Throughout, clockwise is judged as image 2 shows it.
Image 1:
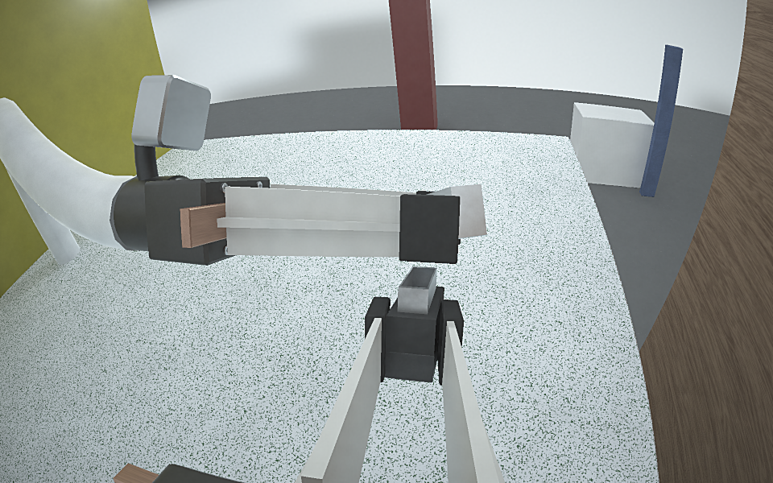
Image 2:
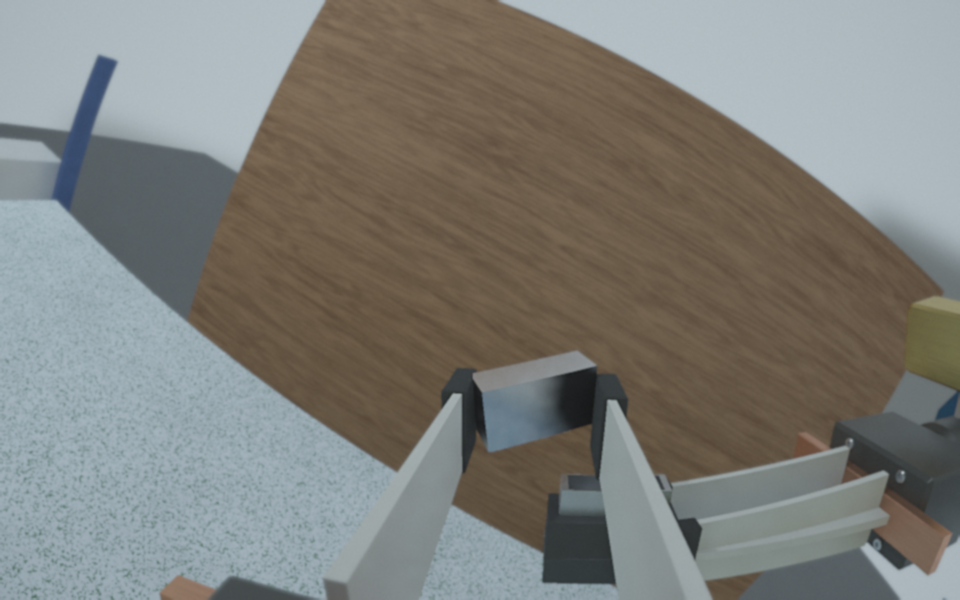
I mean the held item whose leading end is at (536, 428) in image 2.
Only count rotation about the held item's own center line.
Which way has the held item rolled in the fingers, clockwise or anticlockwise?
Anticlockwise
